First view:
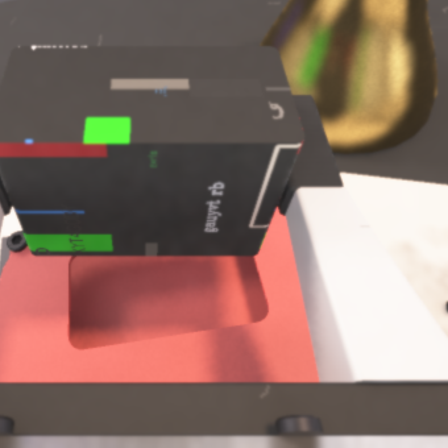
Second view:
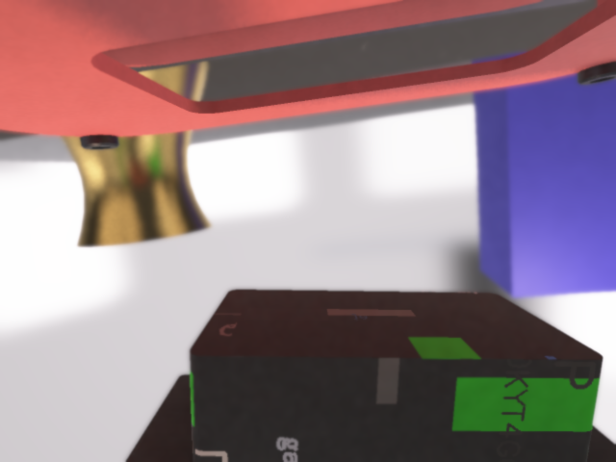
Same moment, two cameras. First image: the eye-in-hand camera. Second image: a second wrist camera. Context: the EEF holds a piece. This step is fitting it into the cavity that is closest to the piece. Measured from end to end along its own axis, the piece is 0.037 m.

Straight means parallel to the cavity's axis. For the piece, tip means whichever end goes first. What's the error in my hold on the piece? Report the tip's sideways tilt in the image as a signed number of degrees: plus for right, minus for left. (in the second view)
8°

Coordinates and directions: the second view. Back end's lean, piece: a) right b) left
b

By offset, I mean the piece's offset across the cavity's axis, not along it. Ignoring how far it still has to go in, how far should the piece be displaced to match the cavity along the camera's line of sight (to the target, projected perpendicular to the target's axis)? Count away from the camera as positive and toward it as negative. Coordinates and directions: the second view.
-3.3 mm

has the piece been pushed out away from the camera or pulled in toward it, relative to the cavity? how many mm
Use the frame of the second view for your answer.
pushed out away from the camera, 3.3 mm
